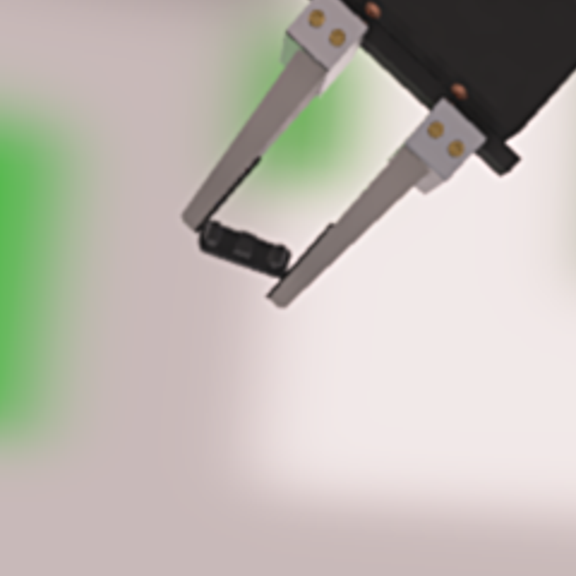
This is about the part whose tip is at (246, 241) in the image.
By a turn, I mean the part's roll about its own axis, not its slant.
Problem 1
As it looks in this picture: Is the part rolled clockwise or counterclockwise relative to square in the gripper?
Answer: counterclockwise
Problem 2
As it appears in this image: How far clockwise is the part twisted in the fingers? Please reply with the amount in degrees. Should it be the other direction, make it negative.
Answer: -22.3
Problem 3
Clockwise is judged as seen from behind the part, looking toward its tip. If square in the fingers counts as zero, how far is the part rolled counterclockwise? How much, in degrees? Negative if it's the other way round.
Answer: -22.3
